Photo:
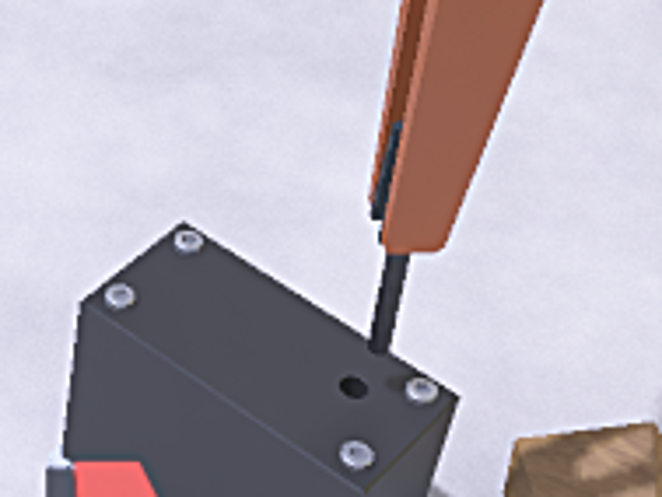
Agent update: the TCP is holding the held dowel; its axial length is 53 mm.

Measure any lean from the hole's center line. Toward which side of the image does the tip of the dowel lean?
Right
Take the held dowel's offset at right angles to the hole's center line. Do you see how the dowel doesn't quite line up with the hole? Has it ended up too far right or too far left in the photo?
It's ended up too far right.
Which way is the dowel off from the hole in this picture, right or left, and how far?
Right, 2.3 mm
